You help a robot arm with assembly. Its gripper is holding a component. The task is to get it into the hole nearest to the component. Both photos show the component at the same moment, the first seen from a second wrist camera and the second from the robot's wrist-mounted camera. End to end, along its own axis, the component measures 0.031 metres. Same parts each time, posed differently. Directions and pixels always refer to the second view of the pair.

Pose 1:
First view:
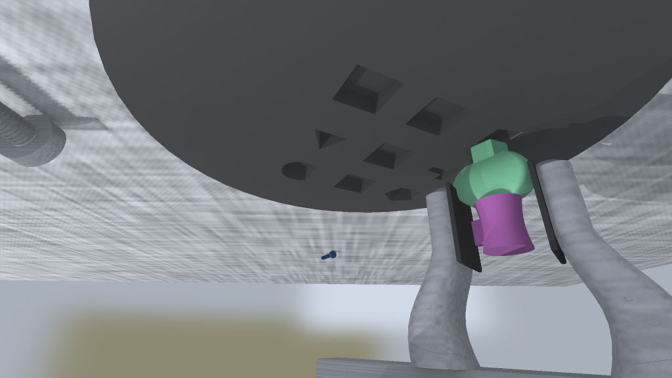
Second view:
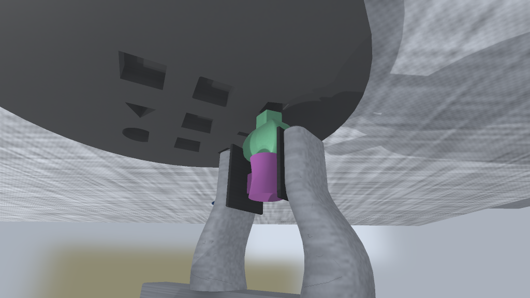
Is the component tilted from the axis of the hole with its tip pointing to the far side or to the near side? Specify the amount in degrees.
0 degrees

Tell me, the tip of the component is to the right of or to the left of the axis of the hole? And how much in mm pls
left, 1.7 mm

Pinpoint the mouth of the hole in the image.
[272, 109]

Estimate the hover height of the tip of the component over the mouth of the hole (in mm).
0.1 mm

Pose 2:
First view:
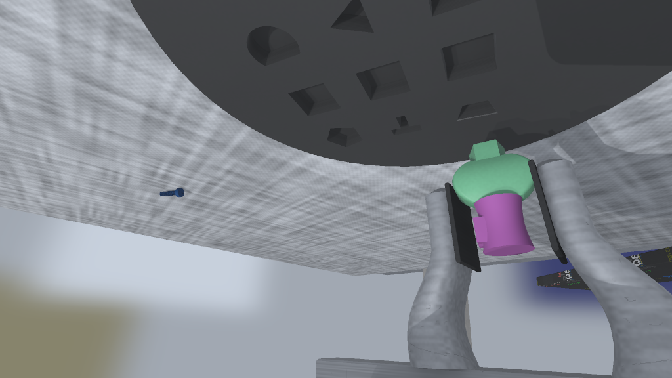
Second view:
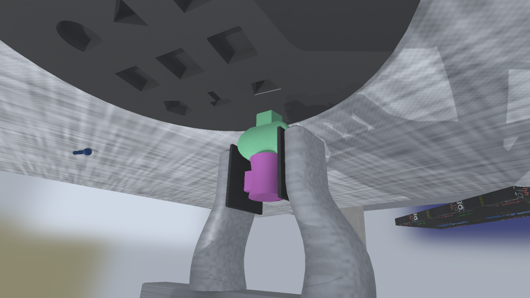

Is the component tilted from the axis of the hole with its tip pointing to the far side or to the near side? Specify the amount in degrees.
far side, 2 degrees

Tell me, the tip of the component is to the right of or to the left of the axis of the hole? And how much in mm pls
right, 2.5 mm

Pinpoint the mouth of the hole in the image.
[263, 86]

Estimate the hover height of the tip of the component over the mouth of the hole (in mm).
11.3 mm
